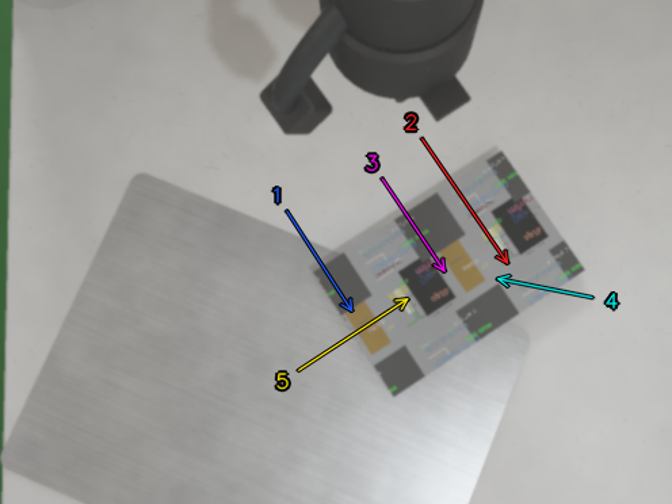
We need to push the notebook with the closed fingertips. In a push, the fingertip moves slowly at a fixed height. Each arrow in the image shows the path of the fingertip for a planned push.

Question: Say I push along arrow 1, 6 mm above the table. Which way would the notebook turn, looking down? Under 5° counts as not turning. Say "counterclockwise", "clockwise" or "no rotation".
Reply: counterclockwise
